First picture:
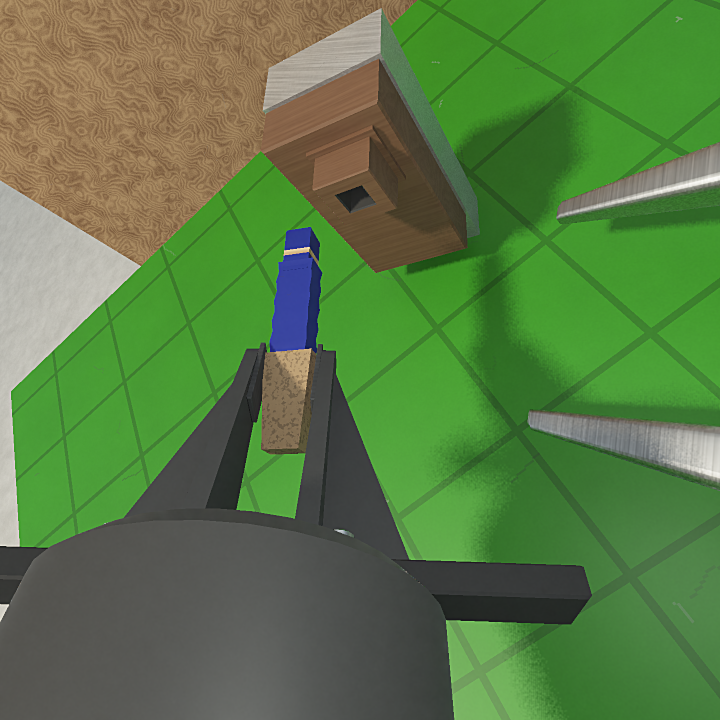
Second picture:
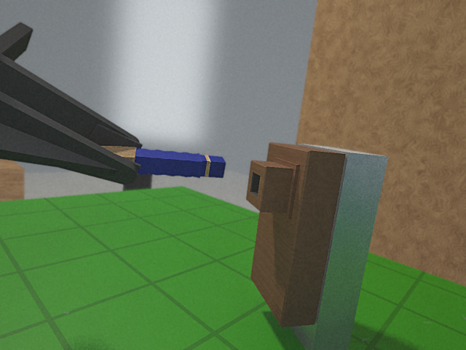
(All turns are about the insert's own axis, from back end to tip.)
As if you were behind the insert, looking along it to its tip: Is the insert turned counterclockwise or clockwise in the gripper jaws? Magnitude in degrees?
15° counterclockwise
